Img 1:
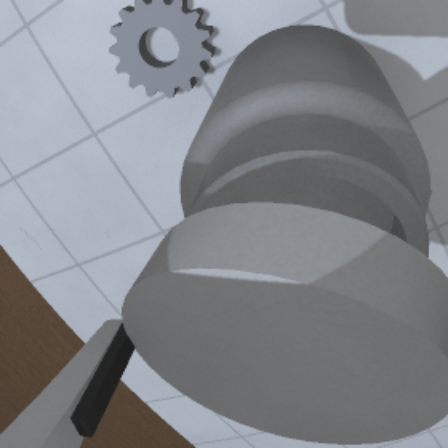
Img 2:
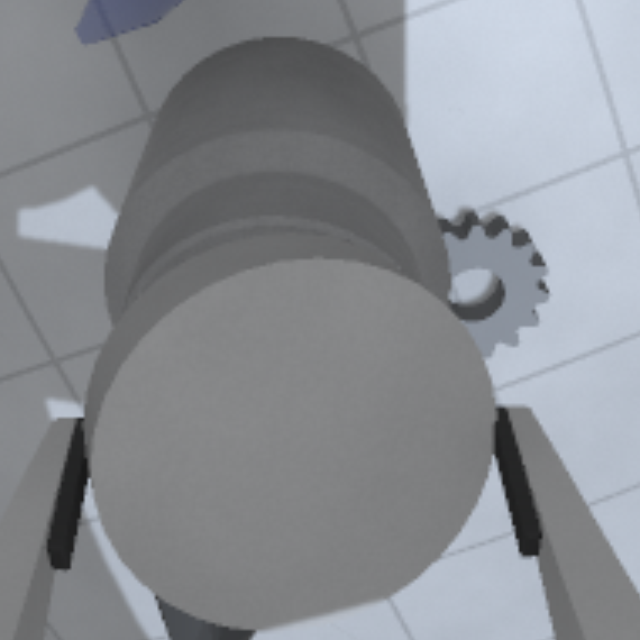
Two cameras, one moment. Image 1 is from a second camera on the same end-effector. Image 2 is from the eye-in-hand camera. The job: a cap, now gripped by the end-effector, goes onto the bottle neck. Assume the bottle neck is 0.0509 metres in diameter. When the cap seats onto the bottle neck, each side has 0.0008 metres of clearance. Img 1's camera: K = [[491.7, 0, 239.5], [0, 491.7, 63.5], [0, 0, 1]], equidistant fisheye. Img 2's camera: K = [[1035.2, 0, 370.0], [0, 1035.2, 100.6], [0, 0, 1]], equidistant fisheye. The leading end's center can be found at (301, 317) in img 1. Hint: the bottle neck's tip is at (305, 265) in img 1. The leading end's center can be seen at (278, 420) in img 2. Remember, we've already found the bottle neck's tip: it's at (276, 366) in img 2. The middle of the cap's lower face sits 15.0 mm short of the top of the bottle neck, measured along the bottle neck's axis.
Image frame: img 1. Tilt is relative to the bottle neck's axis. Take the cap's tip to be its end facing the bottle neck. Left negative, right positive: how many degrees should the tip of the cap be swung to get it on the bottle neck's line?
-14°
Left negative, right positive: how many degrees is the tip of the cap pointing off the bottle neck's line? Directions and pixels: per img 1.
14°
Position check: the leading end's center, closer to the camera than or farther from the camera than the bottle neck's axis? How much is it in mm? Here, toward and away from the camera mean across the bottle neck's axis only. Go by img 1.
Farther, 0.2 mm
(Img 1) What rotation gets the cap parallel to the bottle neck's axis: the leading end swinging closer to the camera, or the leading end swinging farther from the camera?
Farther
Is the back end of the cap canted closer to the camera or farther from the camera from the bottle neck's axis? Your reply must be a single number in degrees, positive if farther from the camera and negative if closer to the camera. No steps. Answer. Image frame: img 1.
11
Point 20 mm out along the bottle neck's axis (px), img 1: (303, 336)
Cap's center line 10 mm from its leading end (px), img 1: (285, 363)
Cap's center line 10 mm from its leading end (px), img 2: (297, 449)
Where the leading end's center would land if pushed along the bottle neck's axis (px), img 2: (279, 366)
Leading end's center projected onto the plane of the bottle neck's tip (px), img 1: (302, 265)
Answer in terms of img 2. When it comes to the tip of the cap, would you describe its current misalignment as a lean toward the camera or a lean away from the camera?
Away
